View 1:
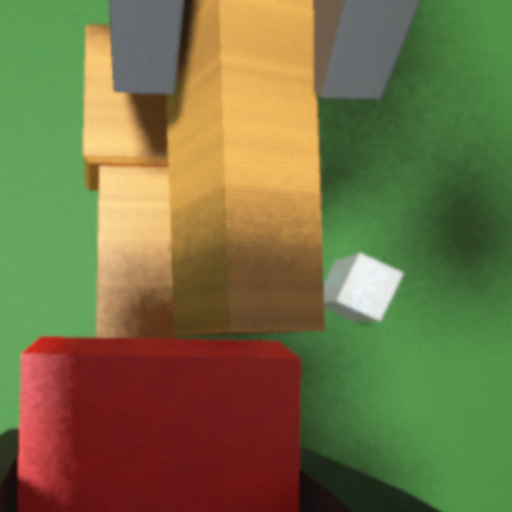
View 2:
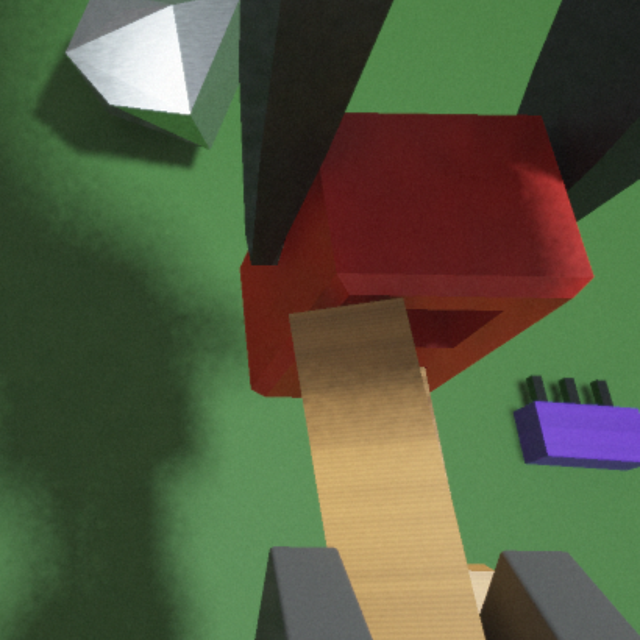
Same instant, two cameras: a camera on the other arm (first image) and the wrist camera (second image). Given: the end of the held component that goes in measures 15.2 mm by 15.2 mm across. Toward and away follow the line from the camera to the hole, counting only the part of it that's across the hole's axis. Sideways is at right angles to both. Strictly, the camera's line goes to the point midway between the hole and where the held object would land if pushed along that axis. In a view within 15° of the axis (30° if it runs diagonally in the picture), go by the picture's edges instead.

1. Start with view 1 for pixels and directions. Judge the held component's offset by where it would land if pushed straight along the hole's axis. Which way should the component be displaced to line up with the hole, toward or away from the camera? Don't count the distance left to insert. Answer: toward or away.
away

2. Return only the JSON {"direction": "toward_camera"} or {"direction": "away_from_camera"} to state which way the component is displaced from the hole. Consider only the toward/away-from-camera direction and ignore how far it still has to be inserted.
{"direction": "toward_camera"}

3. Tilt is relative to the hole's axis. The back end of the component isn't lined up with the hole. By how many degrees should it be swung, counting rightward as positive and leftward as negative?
+2.8°

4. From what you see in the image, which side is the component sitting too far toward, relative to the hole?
The right

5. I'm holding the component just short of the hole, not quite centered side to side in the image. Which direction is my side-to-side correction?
Leftward.

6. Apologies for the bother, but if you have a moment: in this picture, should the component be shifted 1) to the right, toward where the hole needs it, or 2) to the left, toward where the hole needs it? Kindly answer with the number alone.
2
